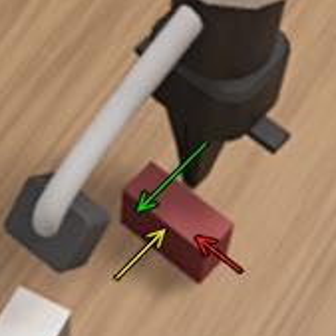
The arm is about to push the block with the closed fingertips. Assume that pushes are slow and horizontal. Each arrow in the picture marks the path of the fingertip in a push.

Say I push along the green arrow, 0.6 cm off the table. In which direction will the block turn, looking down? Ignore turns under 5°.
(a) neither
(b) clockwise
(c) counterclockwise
c
